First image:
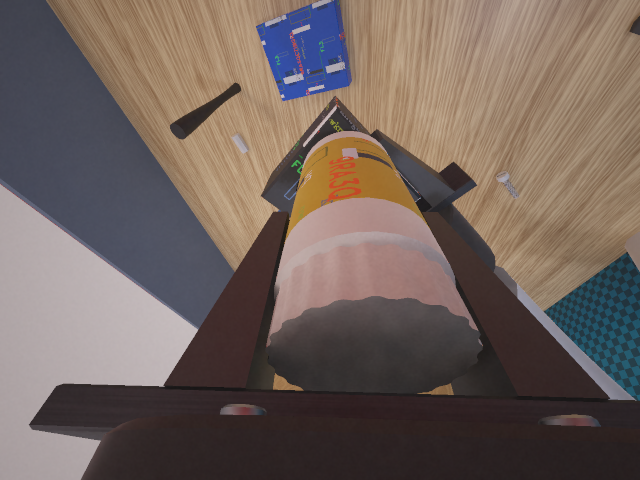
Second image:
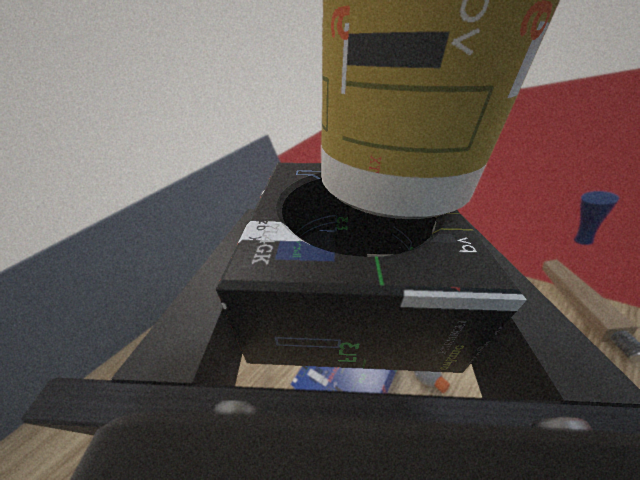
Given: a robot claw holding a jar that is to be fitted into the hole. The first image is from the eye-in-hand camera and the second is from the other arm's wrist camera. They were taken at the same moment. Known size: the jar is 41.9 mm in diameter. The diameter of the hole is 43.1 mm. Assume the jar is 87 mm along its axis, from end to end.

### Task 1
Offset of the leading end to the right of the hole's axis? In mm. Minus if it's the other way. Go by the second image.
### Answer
8.9
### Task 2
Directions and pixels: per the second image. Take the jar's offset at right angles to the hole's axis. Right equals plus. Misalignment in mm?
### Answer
8.9 mm
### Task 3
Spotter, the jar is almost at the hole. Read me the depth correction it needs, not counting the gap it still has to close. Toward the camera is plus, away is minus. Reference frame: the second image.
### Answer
+8.7 mm
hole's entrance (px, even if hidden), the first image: (339,196)
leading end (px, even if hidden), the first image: (345,176)
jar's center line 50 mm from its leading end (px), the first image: (354,241)
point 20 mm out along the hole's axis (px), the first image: (341,217)
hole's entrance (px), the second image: (357,202)
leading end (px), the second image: (391,183)
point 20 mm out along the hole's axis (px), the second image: (365,126)
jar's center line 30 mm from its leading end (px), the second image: (417,57)
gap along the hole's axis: 2.8 mm
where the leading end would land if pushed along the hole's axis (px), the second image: (389,192)
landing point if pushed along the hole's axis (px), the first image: (345,174)
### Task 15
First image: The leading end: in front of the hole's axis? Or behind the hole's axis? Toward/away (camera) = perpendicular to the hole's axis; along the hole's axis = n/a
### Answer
in front
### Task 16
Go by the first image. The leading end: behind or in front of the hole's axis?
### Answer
in front
